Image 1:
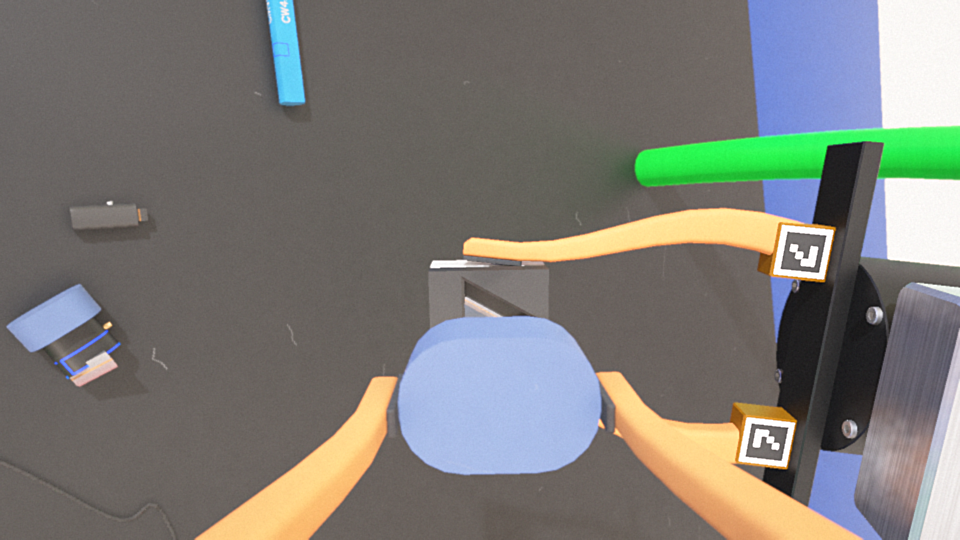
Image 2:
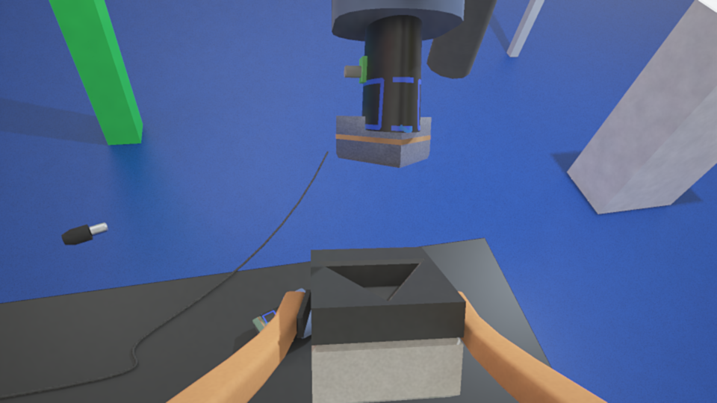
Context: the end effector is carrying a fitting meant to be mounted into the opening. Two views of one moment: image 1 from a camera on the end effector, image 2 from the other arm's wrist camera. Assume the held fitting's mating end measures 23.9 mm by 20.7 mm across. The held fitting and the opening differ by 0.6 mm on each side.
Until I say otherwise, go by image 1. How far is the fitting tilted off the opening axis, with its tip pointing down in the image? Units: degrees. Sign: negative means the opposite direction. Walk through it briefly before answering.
Tip at (492, 339)
30 mm back along its center line: (496, 377)
If it were straight, that would be at (497, 379)
The difference has a component of 1.2 px up in the image
At about 4.5 px/mm, that's 1.2 / 4.5 = 0.3 mm
Its rear end leans asin(0.3 / 30) = 1° that way, so its tip points down in the image
Final answer: 1

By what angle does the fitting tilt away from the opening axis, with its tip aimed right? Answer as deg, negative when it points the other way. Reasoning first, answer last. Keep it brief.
Tip at (492, 339)
30 mm back along its center line: (496, 377)
If it were straight, that would be at (497, 379)
The difference has a component of 0.9 px left
At about 4.7 px/mm, that's 0.9 / 4.7 = 0.2 mm
Its rear end leans asin(0.2 / 30) = 0° that way
Final answer: 0

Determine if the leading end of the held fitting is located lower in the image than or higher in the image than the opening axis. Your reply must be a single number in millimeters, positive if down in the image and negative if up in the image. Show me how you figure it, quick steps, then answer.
Tip at (492, 339), opening at (489, 321)
Gap along the axis ≈ 27.8 mm
Pushed straight in, it lands at (489, 314)
Its miss has a component of 7.2 px up in the image
Scale that way ≈ 3.11 px/mm
Offset = 7.2 / 3.11 = 2.3 mm
Final answer: -2.3
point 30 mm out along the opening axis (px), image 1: (492, 350)
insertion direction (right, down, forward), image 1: [-0.01, -0.16, 0.99]
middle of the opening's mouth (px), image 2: (376, 271)
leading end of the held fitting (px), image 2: (388, 161)
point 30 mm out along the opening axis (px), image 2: (378, 151)
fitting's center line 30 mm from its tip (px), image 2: (392, 26)
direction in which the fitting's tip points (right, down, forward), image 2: [-0.02, 0.98, 0.20]
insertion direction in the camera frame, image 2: [-0.01, 0.98, 0.21]
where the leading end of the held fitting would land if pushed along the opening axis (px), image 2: (385, 271)

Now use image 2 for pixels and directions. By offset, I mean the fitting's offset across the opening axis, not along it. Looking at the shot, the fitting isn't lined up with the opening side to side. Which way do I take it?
Left
